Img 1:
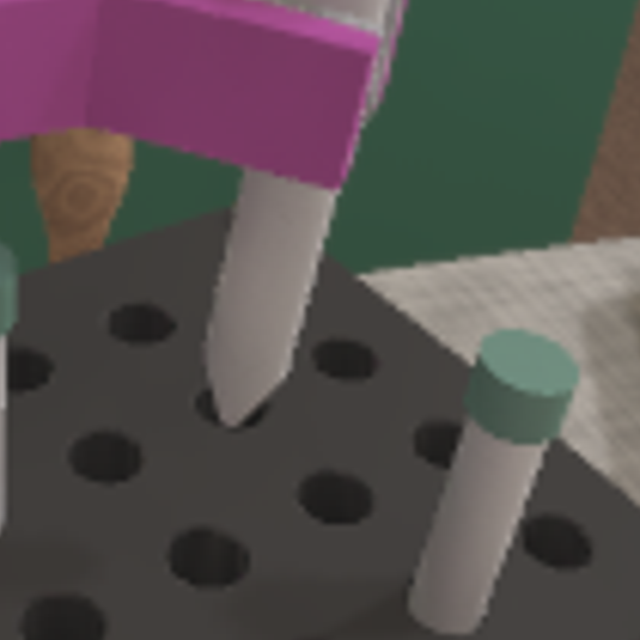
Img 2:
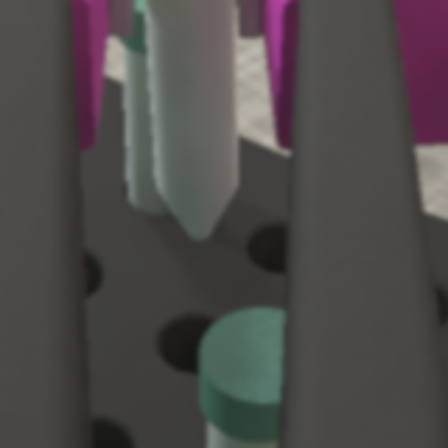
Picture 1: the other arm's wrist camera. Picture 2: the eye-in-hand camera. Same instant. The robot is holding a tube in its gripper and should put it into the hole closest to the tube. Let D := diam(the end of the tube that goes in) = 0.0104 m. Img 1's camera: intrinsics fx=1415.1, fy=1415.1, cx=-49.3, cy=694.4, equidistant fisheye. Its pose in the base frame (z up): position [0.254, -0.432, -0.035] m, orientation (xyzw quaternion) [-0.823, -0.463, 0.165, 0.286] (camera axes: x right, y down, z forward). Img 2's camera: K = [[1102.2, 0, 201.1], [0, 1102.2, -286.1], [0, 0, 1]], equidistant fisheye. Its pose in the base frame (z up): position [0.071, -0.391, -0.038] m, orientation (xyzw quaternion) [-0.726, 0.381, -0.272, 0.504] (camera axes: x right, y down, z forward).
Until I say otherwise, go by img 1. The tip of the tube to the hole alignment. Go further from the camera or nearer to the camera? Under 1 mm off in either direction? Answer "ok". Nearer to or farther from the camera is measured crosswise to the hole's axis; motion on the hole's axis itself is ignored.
ok
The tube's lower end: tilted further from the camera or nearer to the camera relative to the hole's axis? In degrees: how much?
1 degree nearer
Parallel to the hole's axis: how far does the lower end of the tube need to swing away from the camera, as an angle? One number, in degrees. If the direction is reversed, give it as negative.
1
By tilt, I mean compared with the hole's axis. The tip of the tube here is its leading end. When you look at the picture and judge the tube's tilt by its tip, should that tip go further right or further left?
The tip should go further right.
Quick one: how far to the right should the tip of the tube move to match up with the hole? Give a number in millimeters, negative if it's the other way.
0.0
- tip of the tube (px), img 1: [229, 419]
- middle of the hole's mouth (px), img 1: [206, 556]
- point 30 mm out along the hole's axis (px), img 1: [235, 386]
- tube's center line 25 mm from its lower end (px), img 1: [272, 253]
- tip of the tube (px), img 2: [199, 233]
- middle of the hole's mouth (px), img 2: [196, 343]
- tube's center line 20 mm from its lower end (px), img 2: [194, 117]
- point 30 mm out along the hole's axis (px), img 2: [198, 207]
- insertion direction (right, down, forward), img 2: [-0.01, 0.94, 0.34]
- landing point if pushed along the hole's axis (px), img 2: [197, 343]
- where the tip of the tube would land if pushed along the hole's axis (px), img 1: [205, 557]
